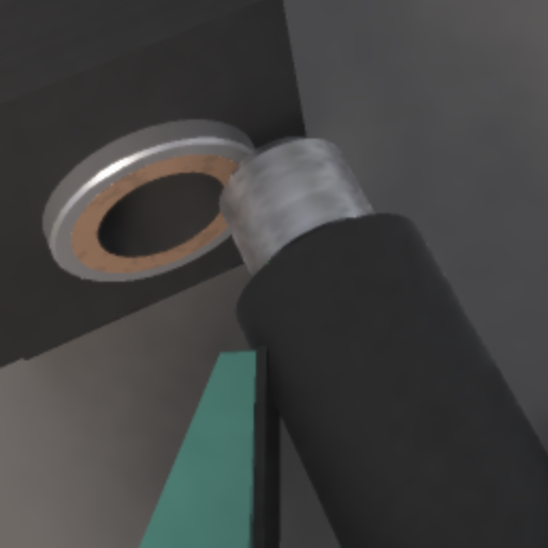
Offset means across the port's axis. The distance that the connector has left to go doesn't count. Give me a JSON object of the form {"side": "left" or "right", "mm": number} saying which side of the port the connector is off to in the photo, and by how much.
{"side": "right", "mm": 12.4}
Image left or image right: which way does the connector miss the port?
Image right
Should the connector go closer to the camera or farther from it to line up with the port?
Farther
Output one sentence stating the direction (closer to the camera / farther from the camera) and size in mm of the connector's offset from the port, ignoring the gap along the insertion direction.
The connector is 2.7 mm closer to the camera.
